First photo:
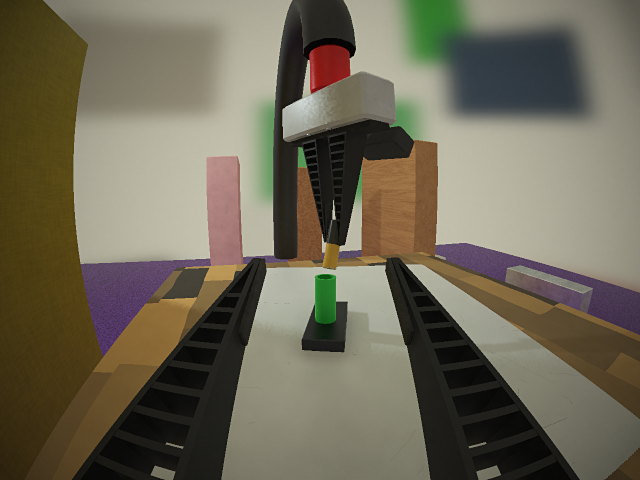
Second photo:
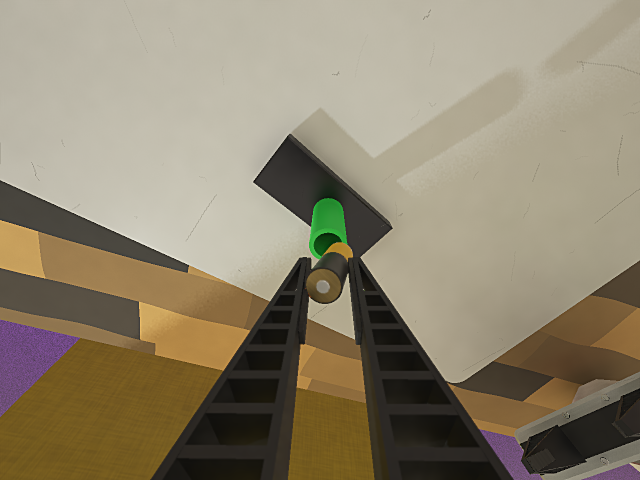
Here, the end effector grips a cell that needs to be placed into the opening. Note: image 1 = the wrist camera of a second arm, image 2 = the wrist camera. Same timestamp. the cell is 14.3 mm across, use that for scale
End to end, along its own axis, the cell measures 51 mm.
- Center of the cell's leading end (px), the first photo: (329,268)
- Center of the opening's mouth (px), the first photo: (325,276)
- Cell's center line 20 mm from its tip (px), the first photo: (332,249)
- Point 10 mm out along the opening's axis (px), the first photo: (325,267)
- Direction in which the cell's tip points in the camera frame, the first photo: [-0.17, 0.97, -0.16]
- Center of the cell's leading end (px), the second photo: (339,254)
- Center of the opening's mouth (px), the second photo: (328,245)
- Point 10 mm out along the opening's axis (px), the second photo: (328,254)
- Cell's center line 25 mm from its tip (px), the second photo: (333,267)
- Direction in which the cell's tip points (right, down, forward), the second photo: [0.18, -0.17, 0.97]
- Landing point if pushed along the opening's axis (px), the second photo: (339,245)
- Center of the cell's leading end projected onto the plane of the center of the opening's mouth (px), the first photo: (329,278)
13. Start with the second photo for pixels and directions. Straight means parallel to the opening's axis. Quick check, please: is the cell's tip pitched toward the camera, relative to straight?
No
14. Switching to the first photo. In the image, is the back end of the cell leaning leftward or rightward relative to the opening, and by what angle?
Rightward, 9°
